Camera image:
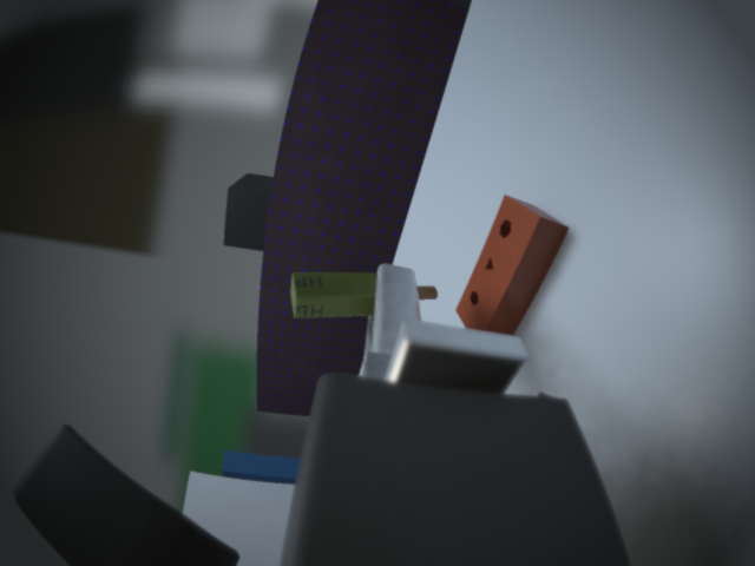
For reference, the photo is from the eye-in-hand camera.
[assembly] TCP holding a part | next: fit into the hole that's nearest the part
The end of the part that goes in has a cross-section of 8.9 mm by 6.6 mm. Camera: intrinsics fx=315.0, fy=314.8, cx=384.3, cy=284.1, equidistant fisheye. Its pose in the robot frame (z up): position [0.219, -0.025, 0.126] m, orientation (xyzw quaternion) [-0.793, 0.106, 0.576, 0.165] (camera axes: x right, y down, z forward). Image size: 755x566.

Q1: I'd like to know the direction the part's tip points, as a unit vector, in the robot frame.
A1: [-0.06, 0.18, -0.98]
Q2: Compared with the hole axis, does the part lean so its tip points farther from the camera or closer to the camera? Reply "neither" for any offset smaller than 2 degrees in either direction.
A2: farther
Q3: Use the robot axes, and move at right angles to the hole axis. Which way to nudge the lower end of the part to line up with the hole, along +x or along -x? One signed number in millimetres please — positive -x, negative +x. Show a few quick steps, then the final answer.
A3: Move down in the image ≈ -0.2 mm, along [-0.40, -0.92, 0.00]
Move farther from the camera ≈ -2.0 mm, along [-0.92, 0.40, 0.00]
x: -0.2 × -0.4 + -2.0 × -0.92 = 1.9 mm
Answer: -1.9
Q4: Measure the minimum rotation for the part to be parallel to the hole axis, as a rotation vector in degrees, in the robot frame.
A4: [-10, -3, 0]
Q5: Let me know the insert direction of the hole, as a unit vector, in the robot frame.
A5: [0.00, 0.00, -1.00]
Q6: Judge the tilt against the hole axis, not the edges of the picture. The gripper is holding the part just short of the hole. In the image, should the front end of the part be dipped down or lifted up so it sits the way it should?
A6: down
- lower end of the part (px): [434, 292]
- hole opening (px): [474, 298]
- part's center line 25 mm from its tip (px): [394, 293]
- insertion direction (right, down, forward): [0.95, 0.14, 0.28]
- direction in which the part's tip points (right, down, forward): [0.92, 0.00, 0.39]
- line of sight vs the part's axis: 58 degrees
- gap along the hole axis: 26.2 mm
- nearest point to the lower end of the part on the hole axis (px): [435, 292]
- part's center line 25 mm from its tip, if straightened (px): [393, 286]
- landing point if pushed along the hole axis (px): [472, 298]
